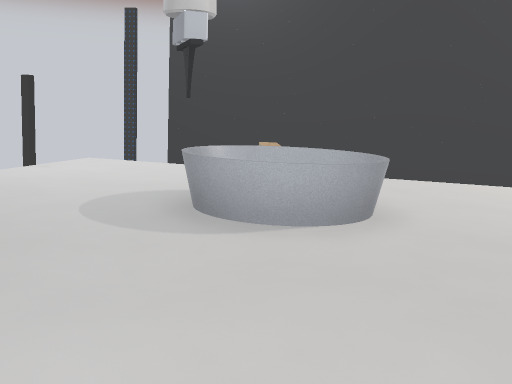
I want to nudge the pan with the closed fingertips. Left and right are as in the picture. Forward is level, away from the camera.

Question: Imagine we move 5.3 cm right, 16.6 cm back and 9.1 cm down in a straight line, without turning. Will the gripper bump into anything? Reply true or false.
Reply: true
